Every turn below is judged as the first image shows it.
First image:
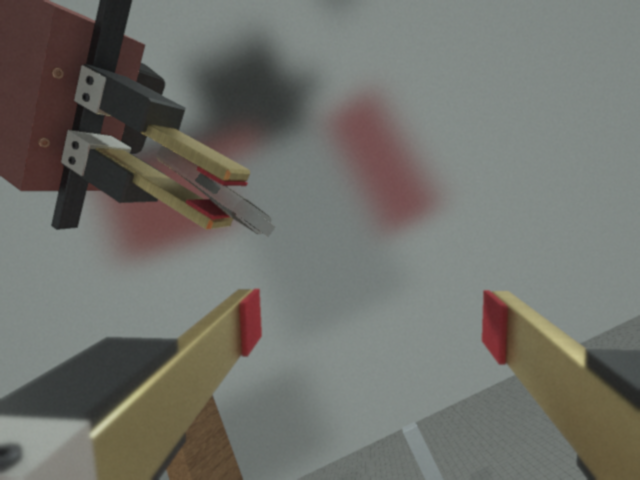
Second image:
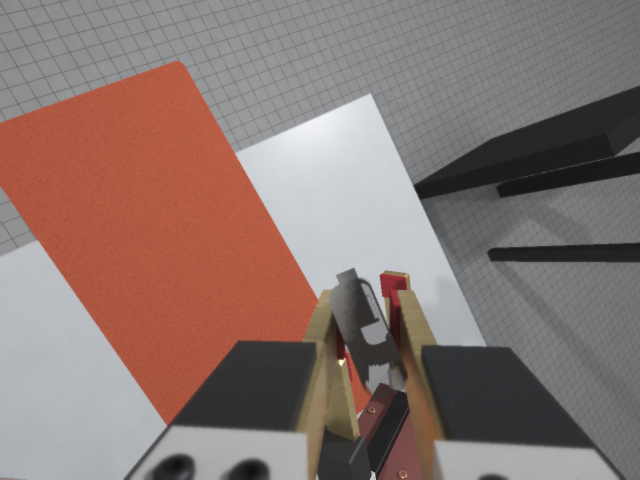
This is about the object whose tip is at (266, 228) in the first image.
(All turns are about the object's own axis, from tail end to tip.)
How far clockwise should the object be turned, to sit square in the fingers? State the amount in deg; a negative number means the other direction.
-22

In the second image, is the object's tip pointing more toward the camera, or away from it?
Away
